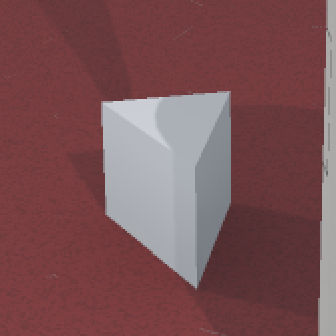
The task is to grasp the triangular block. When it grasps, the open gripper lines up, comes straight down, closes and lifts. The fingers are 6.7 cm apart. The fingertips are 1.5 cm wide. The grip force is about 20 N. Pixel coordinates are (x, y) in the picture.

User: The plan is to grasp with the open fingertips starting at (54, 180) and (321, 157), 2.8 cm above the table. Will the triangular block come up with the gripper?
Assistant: Yes.
